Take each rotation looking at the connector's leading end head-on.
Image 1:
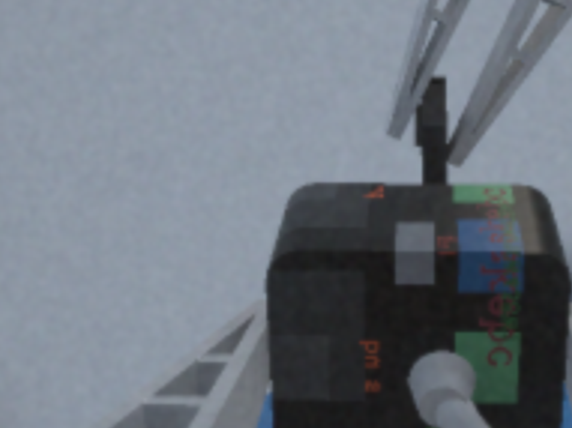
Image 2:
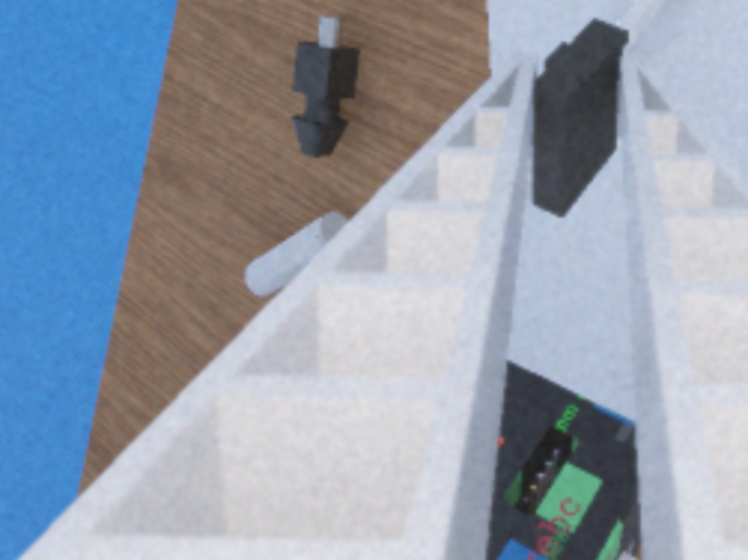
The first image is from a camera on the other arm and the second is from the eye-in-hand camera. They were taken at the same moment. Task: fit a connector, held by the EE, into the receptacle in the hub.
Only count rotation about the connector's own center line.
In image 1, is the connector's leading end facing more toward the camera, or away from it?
toward

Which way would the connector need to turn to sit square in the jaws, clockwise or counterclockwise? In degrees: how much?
clockwise, 29 degrees
